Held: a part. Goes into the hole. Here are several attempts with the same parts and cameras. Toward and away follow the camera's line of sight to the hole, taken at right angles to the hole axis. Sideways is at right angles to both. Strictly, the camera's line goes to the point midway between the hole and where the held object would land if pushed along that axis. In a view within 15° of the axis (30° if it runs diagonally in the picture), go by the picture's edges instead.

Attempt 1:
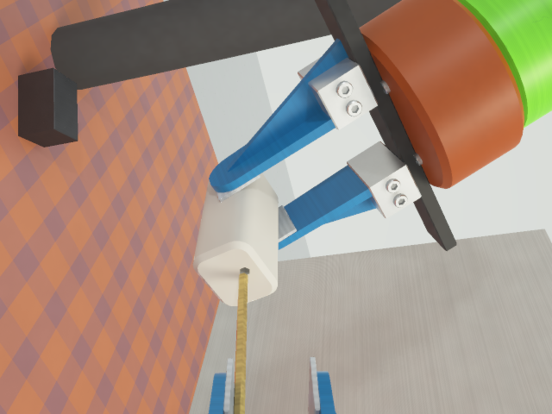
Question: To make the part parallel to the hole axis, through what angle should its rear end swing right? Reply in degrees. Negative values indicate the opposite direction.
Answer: -2

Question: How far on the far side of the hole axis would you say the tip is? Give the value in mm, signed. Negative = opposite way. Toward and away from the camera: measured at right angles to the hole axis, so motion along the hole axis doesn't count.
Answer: +2.0
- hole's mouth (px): x=244, y=271
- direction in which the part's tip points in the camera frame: [-0.03, -0.59, 0.81]

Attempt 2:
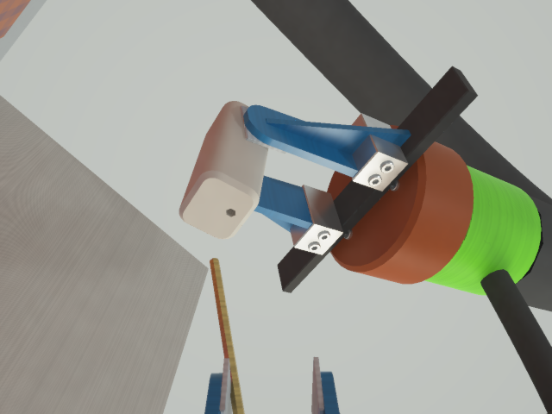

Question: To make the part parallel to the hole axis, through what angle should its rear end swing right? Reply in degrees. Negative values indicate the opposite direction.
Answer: -18

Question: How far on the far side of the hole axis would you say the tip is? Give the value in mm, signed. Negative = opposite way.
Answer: +4.3
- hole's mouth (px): x=230, y=212
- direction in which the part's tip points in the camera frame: [-0.20, -0.72, 0.66]

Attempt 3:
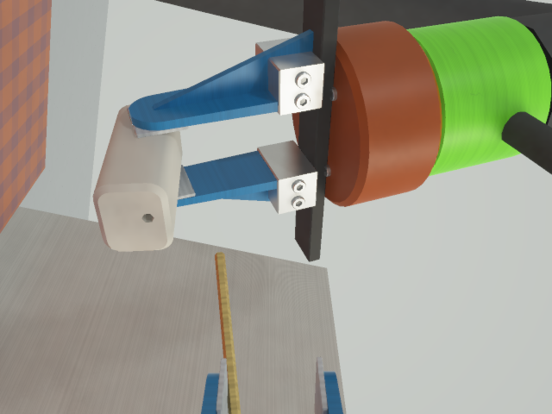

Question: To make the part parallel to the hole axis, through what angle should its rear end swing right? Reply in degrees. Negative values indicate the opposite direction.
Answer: -6

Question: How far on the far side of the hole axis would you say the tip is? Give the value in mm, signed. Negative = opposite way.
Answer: +9.8
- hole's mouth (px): x=147, y=218
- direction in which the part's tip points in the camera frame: [-0.14, -0.77, 0.62]

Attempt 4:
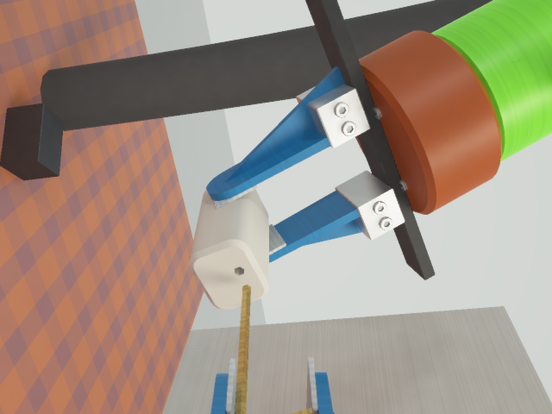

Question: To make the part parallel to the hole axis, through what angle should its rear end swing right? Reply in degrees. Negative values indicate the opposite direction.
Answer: 0

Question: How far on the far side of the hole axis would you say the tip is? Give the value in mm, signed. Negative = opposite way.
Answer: +4.0
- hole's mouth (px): x=239, y=271
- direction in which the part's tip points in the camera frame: [-0.01, -0.48, 0.88]

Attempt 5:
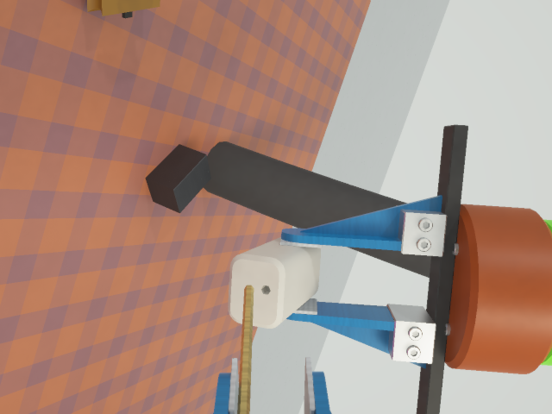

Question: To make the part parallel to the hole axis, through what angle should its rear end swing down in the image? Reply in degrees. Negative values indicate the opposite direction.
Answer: -31

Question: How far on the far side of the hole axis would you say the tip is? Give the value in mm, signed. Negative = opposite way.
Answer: -2.8
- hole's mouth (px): x=265, y=290
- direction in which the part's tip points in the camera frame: [-0.01, -0.48, 0.88]

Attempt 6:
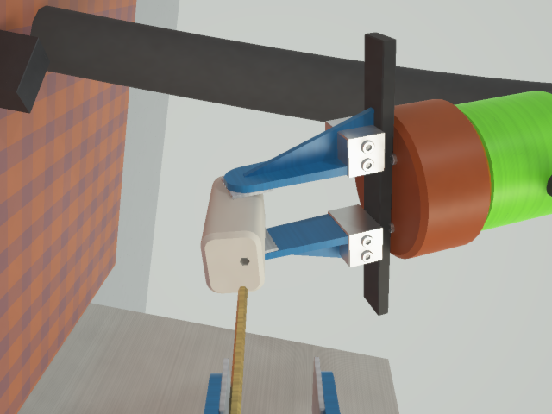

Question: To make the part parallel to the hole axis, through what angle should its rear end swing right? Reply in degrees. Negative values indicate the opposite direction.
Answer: 0

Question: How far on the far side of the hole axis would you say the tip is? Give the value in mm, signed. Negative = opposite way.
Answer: -0.1
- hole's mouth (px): x=244, y=261
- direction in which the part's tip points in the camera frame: [-0.01, -0.47, 0.88]

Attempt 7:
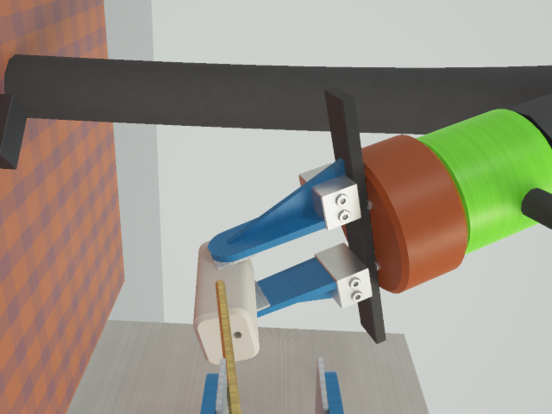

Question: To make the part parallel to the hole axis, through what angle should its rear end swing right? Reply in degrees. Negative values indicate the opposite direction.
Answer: -5

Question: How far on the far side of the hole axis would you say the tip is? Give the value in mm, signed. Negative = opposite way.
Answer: -33.5
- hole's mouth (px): x=237, y=335
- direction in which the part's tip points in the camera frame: [-0.16, -0.53, 0.83]

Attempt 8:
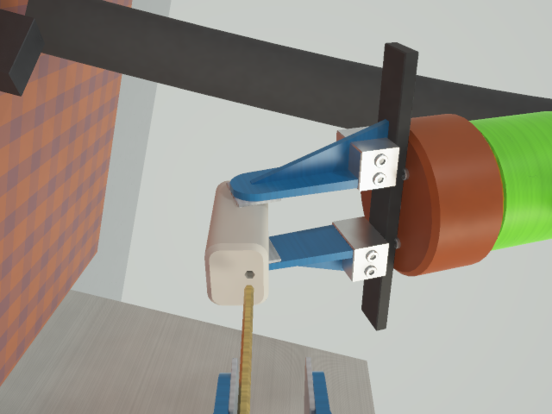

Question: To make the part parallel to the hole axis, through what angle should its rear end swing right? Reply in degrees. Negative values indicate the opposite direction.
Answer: 0

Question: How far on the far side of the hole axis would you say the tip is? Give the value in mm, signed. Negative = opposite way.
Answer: 0.0
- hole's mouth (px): x=249, y=274
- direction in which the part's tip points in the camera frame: [-0.01, -0.48, 0.88]
